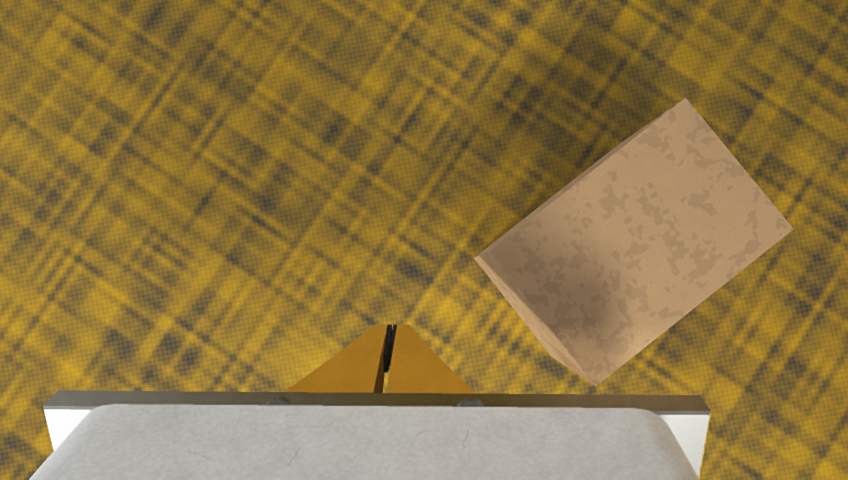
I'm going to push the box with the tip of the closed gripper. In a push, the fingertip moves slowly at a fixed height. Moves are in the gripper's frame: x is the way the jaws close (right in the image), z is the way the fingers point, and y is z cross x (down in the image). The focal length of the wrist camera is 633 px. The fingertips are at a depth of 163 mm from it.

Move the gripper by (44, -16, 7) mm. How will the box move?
It slides along with almost no turn.

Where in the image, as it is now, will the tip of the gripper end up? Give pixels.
(563, 267)

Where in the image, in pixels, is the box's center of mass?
(608, 245)
